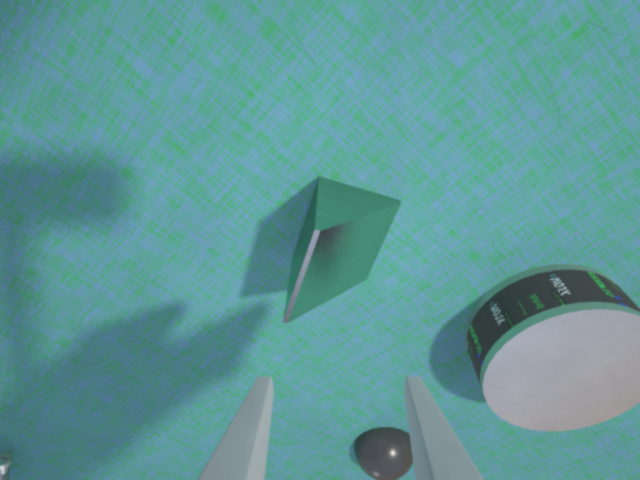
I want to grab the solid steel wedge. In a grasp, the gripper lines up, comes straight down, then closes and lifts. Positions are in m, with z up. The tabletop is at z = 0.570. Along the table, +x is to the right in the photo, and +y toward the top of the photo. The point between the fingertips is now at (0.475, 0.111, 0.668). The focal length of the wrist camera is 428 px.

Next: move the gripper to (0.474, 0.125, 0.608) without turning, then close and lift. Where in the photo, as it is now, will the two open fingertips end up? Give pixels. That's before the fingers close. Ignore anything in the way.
(285, 235) and (382, 234)

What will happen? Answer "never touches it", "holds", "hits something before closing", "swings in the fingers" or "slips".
swings in the fingers
